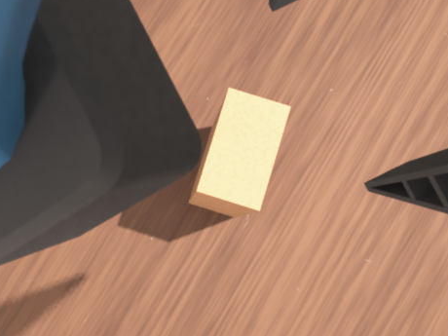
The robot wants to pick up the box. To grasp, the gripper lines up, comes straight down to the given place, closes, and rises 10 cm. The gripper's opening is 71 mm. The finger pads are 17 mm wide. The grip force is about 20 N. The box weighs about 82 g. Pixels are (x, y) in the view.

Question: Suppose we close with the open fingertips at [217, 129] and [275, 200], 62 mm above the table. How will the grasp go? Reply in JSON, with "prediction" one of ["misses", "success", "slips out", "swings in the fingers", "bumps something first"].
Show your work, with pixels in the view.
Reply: Way in: a finger hits the box at [218, 120].
Answer: {"prediction": "bumps something first"}
